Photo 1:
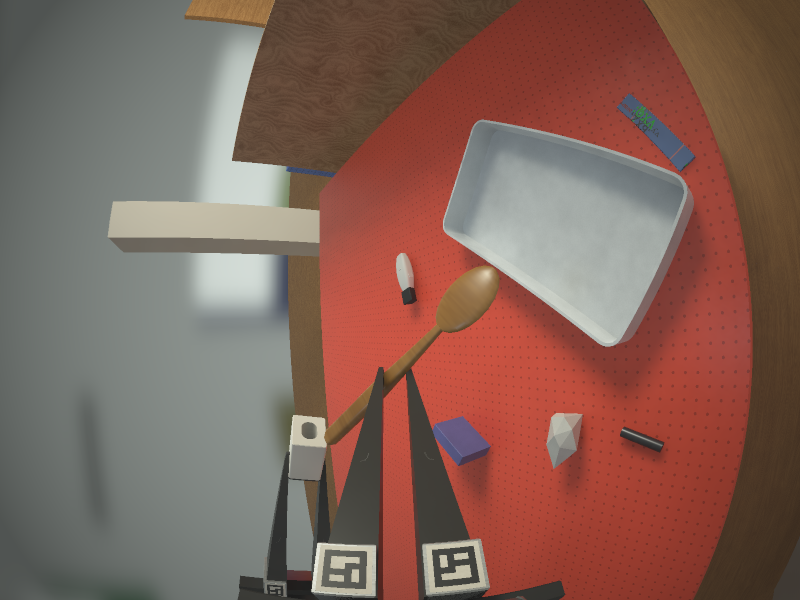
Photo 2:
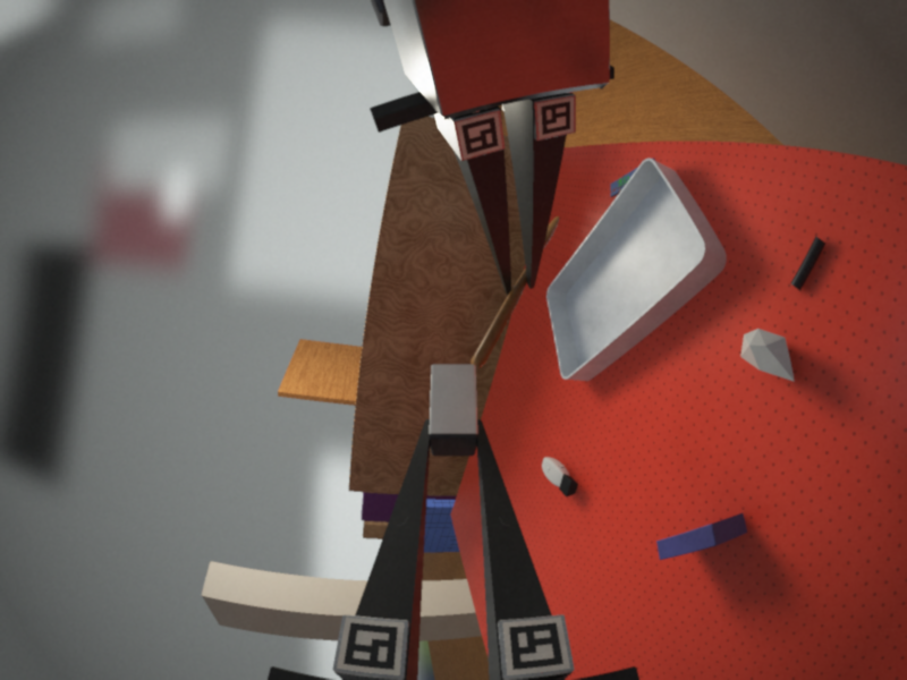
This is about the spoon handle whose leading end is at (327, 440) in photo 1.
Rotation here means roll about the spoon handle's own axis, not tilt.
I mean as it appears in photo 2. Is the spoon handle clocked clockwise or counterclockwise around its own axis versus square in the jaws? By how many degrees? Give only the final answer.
Clockwise, 34 deg

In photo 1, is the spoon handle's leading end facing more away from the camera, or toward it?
Away

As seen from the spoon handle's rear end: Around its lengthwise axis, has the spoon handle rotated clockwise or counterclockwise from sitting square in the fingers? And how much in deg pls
Counterclockwise, 34 deg
